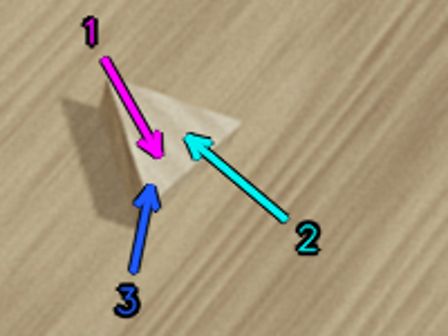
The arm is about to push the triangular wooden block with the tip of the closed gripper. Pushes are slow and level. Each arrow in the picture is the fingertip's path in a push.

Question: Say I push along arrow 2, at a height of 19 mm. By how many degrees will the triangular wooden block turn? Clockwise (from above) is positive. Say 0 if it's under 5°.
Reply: -27
